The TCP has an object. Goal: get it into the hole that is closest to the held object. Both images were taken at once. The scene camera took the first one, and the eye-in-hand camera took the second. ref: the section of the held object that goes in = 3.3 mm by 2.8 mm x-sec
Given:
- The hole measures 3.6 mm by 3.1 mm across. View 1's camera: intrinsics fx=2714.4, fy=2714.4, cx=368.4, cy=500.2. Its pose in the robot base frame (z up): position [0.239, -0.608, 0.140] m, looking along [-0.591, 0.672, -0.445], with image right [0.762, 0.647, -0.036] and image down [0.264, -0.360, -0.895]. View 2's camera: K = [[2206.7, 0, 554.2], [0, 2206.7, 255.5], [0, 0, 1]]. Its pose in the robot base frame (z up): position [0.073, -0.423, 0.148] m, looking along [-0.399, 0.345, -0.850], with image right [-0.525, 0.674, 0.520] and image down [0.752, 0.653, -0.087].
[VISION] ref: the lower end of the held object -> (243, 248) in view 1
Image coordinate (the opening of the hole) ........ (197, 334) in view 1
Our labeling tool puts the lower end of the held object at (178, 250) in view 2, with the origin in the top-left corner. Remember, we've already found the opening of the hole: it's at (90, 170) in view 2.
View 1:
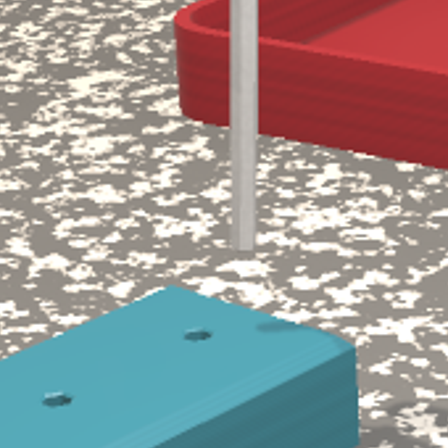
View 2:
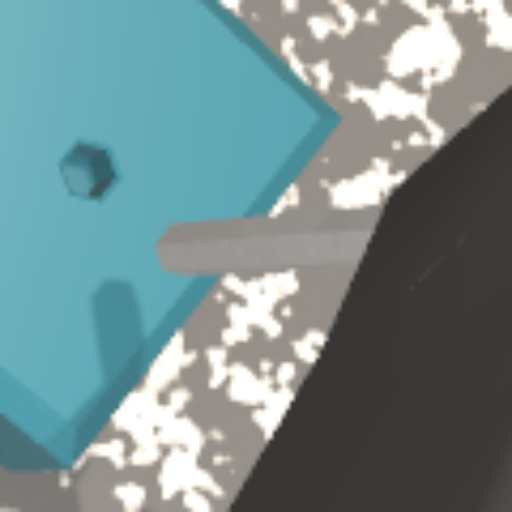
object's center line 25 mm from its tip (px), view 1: (244, 36)
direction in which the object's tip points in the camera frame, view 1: [-0.02, 0.93, 0.38]
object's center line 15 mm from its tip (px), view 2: (302, 242)
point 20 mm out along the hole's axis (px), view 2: (215, 126)
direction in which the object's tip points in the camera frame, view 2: [-0.58, 0.03, 0.81]
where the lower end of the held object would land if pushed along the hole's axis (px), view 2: (118, 264)
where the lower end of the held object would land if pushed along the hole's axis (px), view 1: (248, 327)
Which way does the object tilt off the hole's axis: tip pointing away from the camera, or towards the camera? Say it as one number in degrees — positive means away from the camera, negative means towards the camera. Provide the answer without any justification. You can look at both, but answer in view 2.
-3
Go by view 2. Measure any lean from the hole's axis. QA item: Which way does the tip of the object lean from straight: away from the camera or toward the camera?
The tip leans 3° toward the camera.
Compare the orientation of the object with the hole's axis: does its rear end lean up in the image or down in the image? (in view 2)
down
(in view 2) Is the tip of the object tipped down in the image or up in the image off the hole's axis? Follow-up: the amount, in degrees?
up, 4 degrees
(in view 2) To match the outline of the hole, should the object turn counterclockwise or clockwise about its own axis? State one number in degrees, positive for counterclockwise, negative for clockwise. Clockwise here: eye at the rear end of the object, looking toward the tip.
0
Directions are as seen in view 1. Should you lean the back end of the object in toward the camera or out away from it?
toward
